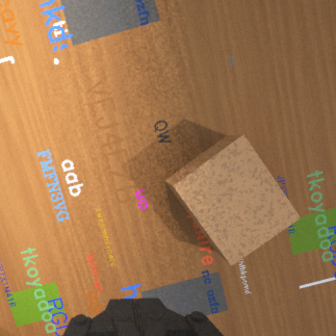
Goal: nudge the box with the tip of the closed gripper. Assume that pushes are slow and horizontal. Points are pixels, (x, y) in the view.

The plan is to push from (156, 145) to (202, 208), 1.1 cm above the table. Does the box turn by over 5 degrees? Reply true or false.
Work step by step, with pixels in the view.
In the view, it goes mostly down.
The center of mass is at (228, 198).
The push's line passes left of the center of mass.
Pushing down, left of the center of mass, turns it counterclockwise.
Answer: true
